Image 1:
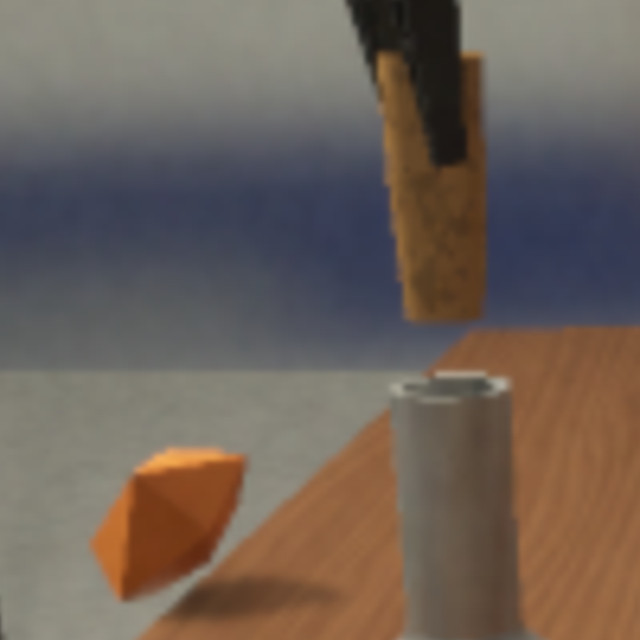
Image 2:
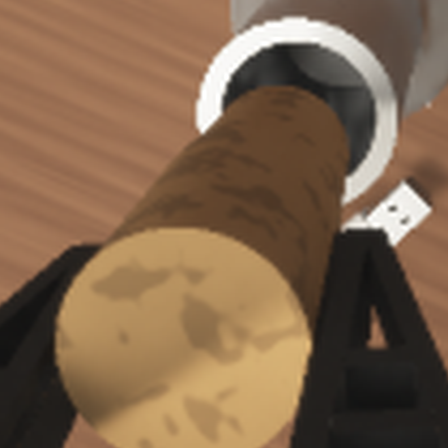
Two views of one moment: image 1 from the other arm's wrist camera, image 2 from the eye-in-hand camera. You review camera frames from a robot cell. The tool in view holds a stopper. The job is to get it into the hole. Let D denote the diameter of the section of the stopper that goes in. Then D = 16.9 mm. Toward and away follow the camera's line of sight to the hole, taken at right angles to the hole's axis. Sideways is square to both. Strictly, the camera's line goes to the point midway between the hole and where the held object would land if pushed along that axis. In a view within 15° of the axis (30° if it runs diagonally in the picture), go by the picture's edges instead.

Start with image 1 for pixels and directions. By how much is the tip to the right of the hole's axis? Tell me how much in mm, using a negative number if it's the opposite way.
0.1
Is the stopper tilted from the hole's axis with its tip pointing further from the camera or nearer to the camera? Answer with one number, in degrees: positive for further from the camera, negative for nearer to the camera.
0
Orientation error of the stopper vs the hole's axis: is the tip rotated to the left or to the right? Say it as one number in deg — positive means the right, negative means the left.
0
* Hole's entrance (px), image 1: (449, 386)
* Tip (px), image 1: (445, 317)
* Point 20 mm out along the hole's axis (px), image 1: (442, 274)
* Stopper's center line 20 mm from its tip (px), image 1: (438, 201)
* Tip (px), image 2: (280, 152)
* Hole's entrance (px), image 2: (298, 118)
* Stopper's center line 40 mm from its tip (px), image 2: (196, 323)
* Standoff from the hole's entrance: 12.5 mm
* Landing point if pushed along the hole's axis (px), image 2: (298, 117)
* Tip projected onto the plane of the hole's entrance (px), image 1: (450, 386)
